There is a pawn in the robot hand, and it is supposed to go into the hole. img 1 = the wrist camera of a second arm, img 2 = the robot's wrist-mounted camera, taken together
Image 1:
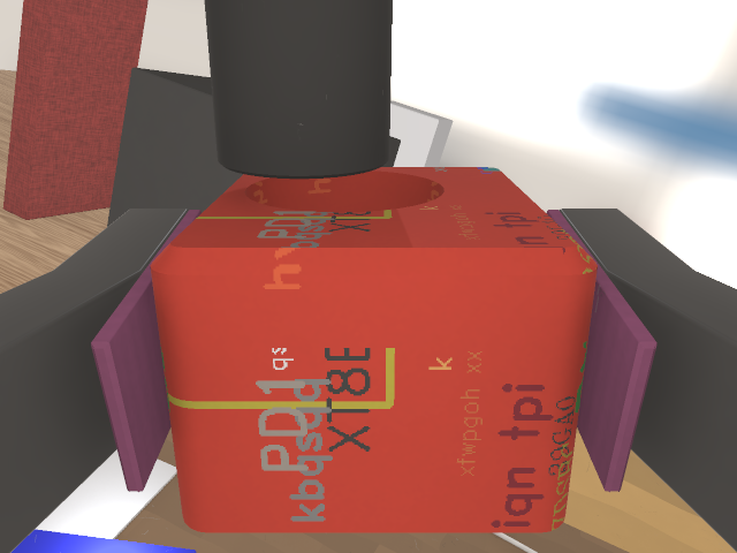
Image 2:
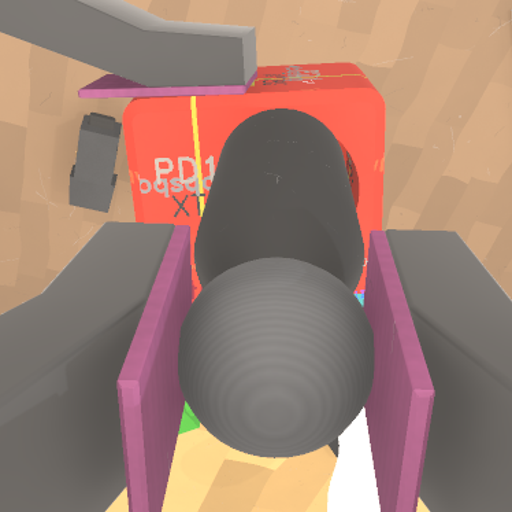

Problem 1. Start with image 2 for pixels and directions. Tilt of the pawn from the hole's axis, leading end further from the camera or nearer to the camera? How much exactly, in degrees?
nearer, 1°

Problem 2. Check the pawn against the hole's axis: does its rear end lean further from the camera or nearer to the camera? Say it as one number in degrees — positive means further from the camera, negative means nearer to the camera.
1
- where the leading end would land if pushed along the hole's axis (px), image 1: (305, 189)
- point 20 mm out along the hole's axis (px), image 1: (343, 49)
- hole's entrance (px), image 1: (345, 188)
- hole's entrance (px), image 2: (286, 193)
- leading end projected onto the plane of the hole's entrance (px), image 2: (280, 166)

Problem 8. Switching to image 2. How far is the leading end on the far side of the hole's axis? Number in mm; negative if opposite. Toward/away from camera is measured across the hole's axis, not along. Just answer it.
-6.0

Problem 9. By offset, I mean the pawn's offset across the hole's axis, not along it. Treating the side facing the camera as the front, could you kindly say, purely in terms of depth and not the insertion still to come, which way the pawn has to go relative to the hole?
Toward the back
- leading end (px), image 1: (304, 159)
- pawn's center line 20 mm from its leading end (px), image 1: (300, 14)
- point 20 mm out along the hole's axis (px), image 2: (290, 227)

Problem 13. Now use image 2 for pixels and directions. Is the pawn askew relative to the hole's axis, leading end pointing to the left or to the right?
right

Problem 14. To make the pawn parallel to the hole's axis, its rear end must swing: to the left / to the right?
right
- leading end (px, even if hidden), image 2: (281, 172)
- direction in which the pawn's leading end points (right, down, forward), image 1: [-0.01, 0.93, 0.37]
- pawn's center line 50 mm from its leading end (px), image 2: (278, 280)

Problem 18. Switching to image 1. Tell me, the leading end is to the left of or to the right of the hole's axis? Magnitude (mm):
left, 6.0 mm

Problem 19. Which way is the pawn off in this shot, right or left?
It's off to the left.
